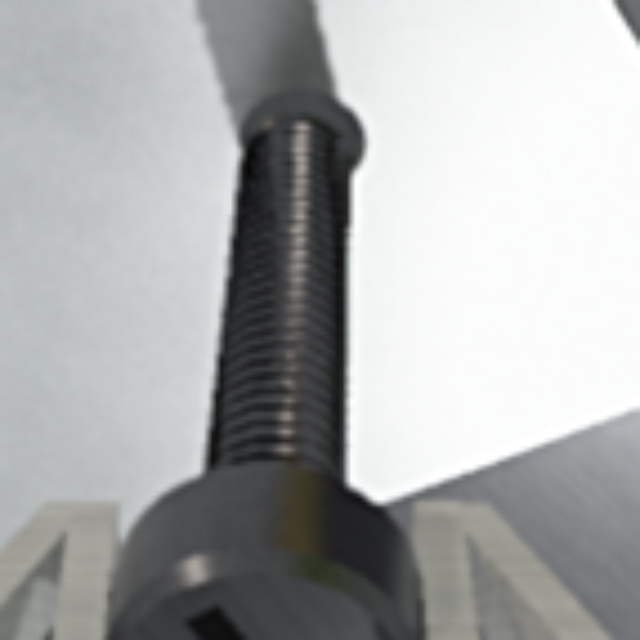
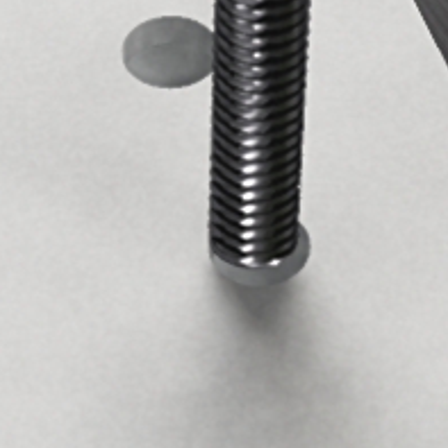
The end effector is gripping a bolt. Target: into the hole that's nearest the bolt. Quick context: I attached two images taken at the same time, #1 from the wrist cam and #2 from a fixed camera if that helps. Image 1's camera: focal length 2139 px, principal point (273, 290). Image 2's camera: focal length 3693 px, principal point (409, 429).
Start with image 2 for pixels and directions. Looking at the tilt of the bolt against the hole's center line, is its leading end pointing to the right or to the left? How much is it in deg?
left, 2°
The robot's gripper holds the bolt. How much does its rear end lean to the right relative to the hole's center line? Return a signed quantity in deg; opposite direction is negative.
2
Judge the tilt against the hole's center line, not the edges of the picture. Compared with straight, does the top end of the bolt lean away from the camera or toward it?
away
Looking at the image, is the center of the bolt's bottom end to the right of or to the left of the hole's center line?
left
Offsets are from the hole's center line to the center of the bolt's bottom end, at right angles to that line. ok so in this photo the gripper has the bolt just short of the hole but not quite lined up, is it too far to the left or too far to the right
too far to the left
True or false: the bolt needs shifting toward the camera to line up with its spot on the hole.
False
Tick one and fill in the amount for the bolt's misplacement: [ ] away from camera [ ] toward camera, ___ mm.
Toward camera, 0.7 mm
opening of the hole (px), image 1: (303, 142)
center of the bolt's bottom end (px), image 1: (295, 162)
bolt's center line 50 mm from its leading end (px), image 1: (271, 534)
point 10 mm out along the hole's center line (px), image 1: (298, 216)
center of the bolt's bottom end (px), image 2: (252, 240)
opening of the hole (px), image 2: (259, 246)
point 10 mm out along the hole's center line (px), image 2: (258, 185)
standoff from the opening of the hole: 1.7 mm
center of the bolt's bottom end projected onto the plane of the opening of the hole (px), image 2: (253, 251)
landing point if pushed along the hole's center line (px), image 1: (296, 150)
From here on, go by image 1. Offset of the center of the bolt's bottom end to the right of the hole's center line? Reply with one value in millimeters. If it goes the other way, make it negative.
-0.5
